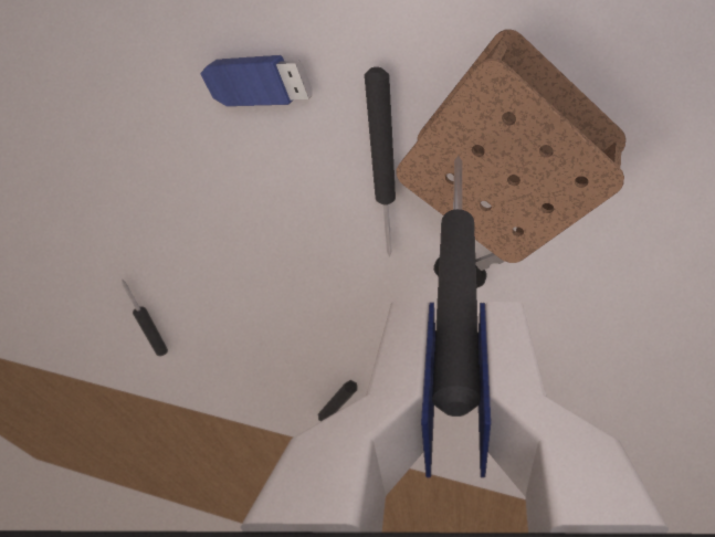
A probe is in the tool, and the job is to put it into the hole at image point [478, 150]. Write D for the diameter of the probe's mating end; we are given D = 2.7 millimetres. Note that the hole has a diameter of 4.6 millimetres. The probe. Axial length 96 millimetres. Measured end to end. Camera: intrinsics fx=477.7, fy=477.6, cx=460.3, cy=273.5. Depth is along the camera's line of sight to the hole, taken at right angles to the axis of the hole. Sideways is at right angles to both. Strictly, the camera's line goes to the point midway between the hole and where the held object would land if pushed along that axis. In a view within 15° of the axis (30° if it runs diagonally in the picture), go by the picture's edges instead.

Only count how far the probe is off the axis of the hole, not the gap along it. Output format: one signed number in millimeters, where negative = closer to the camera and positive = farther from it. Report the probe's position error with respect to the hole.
2.6

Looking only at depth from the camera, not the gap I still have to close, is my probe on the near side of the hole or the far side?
It's on the far side.

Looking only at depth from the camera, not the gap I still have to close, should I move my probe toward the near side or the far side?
Toward the near side.

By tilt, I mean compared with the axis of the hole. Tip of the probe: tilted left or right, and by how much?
Left by 13°

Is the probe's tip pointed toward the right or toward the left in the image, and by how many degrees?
Toward the left, 13°

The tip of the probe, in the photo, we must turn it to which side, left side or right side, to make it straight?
right

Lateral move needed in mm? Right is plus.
5.3 mm

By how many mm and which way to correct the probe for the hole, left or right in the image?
5.3 mm right

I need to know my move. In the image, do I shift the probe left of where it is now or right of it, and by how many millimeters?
Right of it, 5.3 mm

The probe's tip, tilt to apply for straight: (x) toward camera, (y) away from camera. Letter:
x
